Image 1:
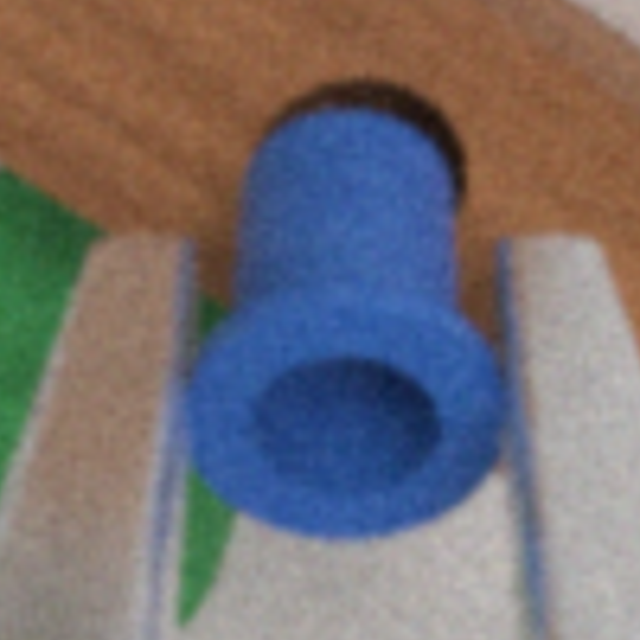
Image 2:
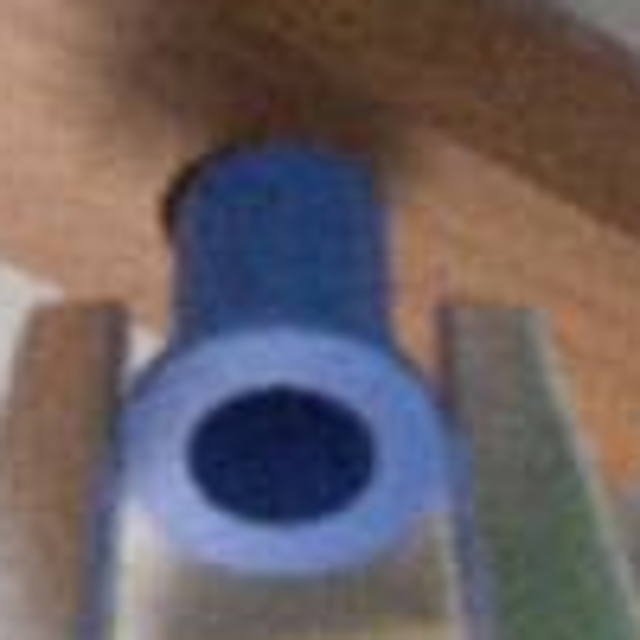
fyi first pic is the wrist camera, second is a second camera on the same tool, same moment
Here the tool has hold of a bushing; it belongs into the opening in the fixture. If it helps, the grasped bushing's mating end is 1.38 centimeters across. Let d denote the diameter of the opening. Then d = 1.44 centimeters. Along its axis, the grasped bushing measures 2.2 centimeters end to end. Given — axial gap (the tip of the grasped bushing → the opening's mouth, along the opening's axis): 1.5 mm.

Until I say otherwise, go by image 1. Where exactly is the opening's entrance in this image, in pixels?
(359, 178)
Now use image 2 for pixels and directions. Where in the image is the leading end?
(281, 230)
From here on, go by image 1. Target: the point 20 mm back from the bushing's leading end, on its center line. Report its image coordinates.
(345, 402)
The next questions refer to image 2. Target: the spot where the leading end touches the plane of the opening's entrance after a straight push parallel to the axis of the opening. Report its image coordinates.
(281, 213)
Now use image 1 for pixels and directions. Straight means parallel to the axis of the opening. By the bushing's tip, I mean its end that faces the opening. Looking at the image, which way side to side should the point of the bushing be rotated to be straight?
Left
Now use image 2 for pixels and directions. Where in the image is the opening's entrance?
(268, 219)
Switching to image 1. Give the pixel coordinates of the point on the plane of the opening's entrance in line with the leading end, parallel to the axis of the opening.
(345, 188)
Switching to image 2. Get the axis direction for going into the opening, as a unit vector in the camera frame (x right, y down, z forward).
[0.02, -0.64, 0.76]
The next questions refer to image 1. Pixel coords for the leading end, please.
(345, 198)
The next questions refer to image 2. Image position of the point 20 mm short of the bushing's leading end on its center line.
(281, 433)
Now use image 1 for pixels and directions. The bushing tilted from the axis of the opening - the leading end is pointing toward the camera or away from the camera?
Toward
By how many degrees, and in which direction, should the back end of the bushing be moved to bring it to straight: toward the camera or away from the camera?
11°, toward the camera
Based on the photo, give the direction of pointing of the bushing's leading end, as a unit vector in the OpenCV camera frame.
[0.00, -0.48, 0.88]
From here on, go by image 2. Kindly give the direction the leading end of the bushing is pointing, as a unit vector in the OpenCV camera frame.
[0.00, -0.48, 0.88]
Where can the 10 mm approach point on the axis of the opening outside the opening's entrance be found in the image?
(264, 336)
